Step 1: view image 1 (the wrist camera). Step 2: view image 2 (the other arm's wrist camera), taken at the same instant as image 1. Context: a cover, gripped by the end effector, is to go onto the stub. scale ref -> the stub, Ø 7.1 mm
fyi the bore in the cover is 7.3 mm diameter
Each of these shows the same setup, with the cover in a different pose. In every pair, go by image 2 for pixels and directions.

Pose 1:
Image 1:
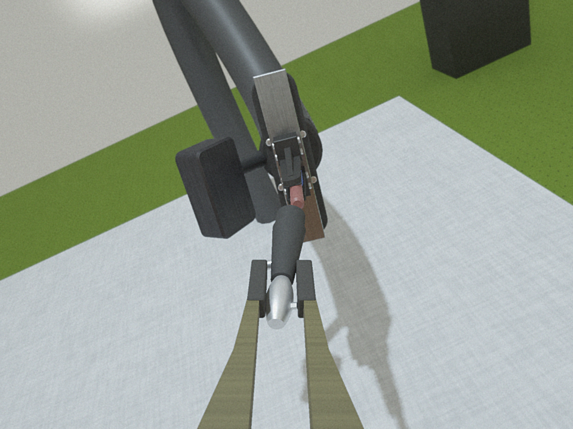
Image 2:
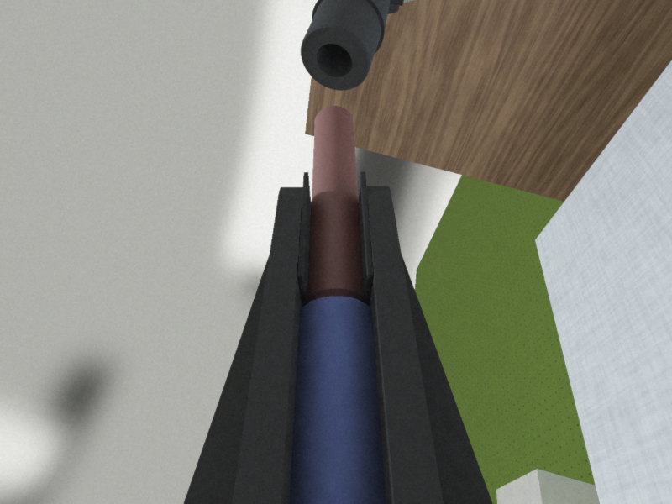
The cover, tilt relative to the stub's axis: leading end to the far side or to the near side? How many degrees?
10° to the far side

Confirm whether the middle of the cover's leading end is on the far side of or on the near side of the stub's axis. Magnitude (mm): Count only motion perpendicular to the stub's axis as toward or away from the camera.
3.8 mm to the near side

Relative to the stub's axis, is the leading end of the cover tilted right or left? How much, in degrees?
16° left

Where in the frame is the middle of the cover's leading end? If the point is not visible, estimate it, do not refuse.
(334, 61)

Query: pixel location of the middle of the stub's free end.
(334, 119)

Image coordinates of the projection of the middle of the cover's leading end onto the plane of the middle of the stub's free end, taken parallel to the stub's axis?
(334, 100)

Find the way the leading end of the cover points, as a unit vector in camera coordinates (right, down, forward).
[-0.26, 0.87, -0.43]

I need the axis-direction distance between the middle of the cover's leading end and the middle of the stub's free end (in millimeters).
13.6

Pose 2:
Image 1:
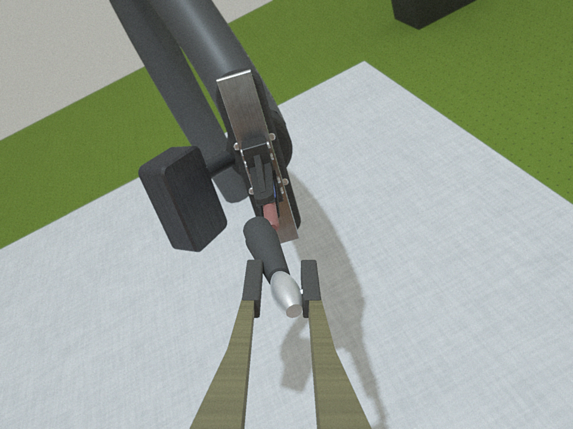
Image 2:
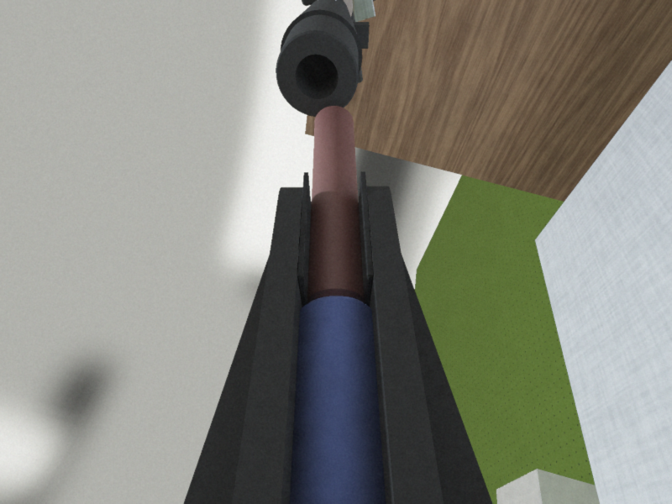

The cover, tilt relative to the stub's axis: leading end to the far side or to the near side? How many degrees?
10° to the near side

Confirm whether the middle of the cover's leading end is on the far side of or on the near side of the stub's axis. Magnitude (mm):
7.1 mm to the near side

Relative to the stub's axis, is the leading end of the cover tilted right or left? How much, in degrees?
3° left

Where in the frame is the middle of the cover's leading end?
(316, 77)

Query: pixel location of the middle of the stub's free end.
(334, 119)

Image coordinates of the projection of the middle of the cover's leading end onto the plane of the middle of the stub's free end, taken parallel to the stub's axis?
(316, 81)

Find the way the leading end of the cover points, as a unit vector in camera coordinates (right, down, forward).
[-0.04, 0.69, -0.72]

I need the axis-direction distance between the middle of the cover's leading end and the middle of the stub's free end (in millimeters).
1.3

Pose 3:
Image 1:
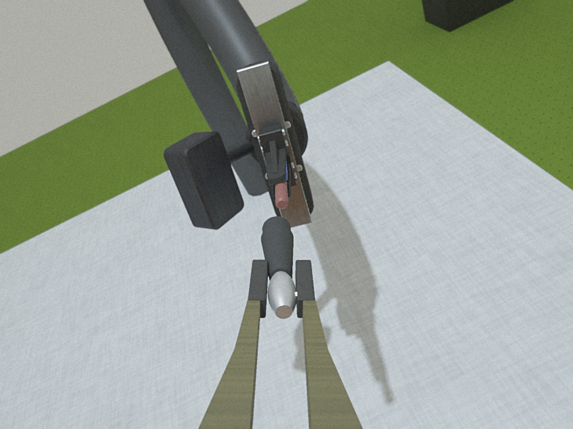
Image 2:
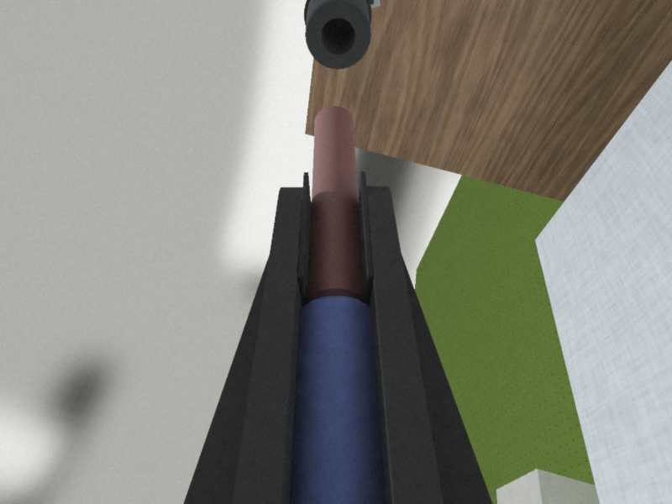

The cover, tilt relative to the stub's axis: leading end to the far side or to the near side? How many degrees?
2° to the near side

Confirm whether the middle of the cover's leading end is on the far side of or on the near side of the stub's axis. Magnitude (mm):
3.7 mm to the near side

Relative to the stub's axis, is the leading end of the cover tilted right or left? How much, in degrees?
0°

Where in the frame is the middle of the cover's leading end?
(338, 36)

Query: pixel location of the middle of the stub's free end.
(334, 119)

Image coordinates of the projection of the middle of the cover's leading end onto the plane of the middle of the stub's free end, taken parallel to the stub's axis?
(339, 100)

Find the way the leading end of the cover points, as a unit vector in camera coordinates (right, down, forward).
[0.00, 0.79, -0.62]

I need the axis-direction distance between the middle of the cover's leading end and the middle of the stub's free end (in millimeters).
24.0
